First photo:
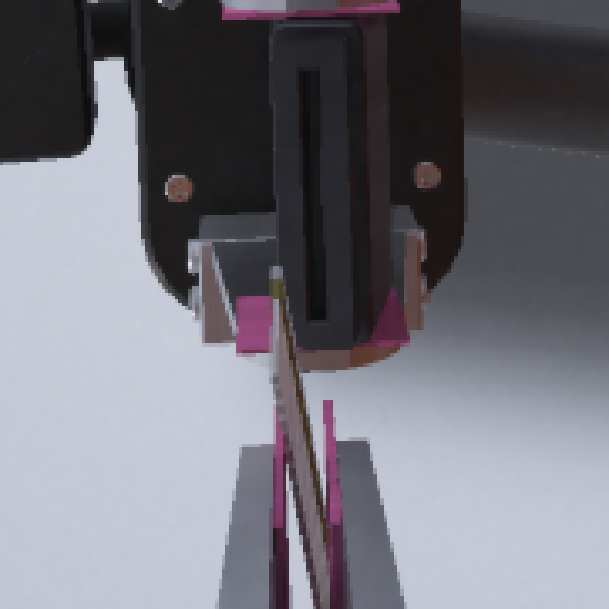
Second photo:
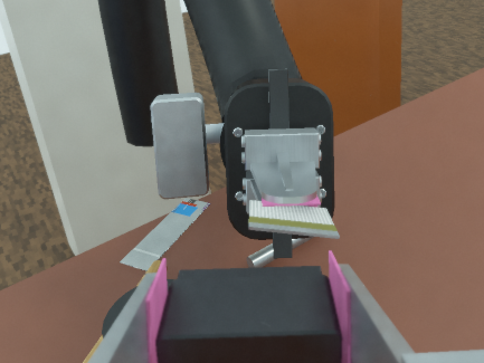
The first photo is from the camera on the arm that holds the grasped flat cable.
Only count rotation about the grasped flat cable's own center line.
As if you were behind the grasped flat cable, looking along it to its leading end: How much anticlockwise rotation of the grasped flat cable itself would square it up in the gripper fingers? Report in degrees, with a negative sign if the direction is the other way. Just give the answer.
-8
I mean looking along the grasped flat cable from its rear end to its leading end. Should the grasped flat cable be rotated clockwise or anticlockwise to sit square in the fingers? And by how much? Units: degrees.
clockwise, 8°
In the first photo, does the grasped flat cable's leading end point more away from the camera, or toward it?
away
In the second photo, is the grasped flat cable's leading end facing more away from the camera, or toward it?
toward
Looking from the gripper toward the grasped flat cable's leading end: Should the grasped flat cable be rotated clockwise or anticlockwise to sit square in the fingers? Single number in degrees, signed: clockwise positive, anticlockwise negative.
+8
